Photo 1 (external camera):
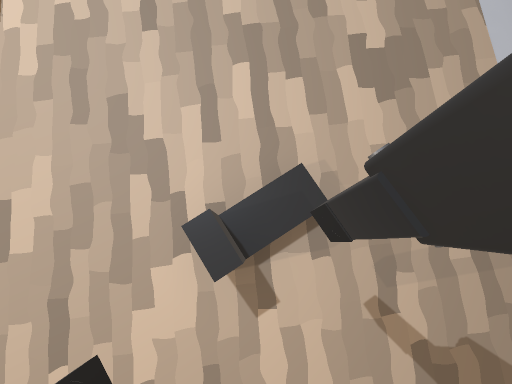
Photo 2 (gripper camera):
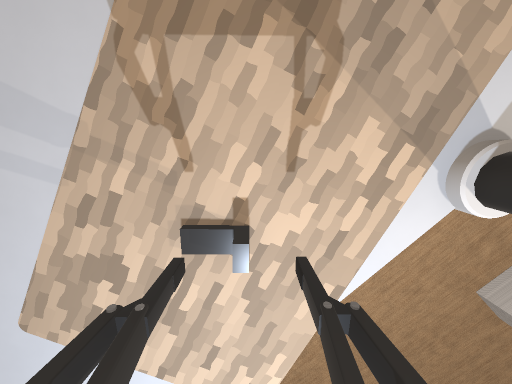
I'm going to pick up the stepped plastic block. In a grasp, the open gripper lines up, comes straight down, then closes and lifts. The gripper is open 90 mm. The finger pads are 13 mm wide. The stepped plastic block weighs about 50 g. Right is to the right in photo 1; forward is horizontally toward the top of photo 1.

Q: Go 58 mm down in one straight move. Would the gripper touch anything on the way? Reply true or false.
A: false
